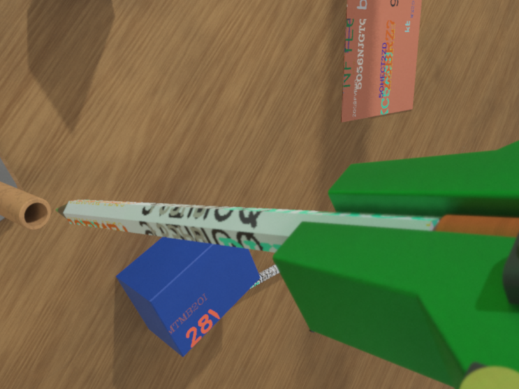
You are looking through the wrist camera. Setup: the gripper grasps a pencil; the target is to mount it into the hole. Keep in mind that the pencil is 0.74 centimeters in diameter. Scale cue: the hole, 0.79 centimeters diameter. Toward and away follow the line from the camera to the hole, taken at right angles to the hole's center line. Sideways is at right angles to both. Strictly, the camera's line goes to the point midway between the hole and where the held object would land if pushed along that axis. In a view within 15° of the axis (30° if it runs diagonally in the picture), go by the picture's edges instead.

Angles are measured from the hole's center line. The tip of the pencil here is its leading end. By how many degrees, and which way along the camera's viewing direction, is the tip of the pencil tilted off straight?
9° away from the camera
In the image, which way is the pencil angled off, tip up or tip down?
Tip down
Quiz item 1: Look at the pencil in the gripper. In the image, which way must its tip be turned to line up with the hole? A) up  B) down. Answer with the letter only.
A
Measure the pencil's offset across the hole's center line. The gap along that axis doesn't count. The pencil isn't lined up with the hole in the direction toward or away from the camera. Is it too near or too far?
Too near
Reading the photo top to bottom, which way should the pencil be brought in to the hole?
Toward the bottom
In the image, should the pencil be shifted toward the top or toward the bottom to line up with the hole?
Toward the bottom
